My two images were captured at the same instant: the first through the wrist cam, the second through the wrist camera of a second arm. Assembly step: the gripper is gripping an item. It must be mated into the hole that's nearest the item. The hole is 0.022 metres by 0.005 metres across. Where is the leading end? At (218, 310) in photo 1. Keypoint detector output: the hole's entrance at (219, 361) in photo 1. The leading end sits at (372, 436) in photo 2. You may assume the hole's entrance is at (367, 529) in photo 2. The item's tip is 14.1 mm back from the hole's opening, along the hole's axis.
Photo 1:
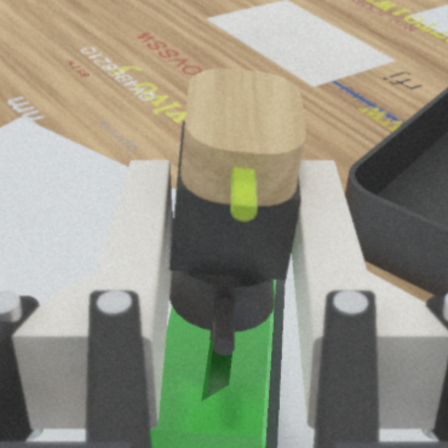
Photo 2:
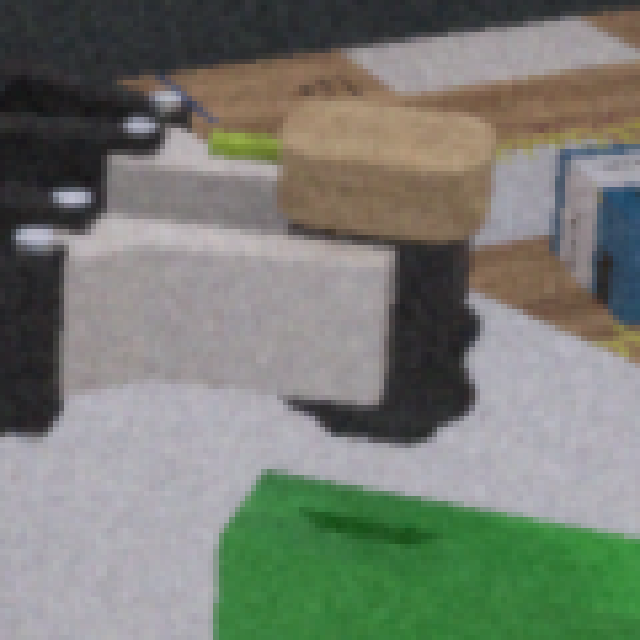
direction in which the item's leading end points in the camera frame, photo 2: [-0.03, 0.92, 0.38]

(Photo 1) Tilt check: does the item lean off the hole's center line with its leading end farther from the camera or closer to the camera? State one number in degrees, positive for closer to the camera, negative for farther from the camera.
0
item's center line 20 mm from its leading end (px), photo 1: (229, 229)
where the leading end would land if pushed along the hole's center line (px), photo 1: (218, 362)
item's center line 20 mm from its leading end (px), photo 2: (379, 306)

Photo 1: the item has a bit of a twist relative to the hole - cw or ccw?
ccw

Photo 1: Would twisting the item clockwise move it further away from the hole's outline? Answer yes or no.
No

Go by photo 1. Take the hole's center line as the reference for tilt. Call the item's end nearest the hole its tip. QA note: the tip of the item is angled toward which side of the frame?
Left
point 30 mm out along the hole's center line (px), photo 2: (381, 328)
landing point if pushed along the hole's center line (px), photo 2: (366, 528)
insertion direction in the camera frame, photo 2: [-0.05, 0.96, 0.28]
